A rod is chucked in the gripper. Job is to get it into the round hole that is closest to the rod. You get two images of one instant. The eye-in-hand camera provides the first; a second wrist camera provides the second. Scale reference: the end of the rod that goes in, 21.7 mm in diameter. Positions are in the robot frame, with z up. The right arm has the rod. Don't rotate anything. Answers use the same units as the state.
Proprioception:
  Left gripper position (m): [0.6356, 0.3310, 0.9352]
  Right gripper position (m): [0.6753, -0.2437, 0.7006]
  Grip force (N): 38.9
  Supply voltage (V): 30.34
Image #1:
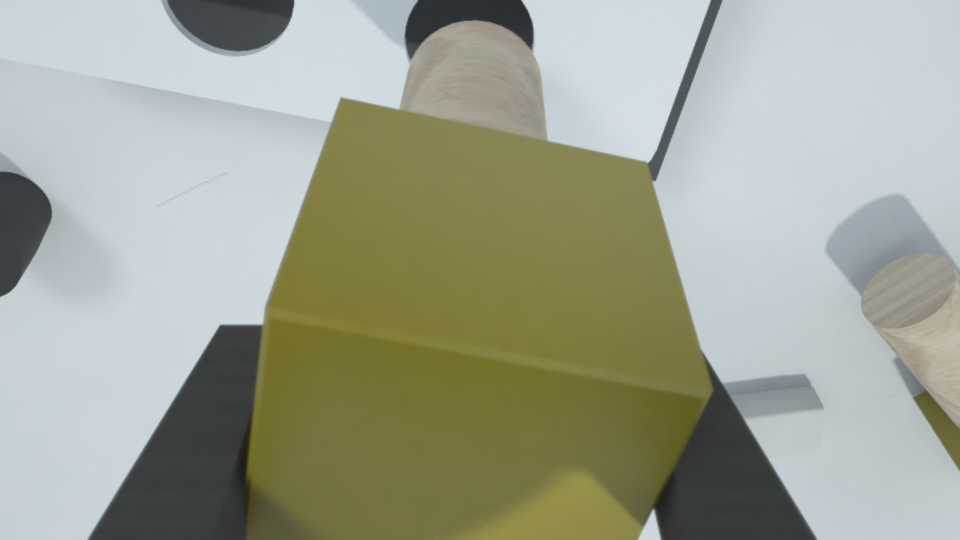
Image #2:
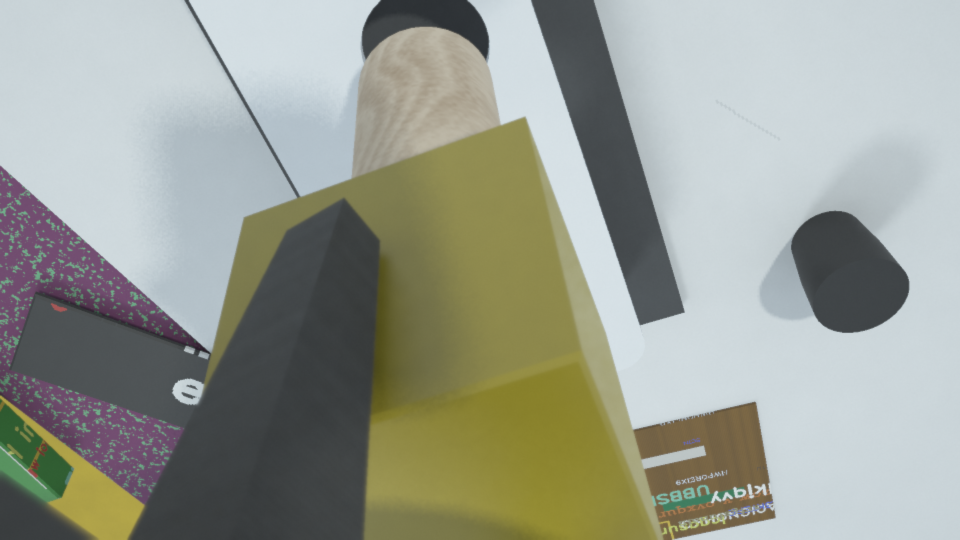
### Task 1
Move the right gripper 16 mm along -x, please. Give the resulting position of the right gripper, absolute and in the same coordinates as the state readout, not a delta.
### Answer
[0.6593, -0.2437, 0.7006]
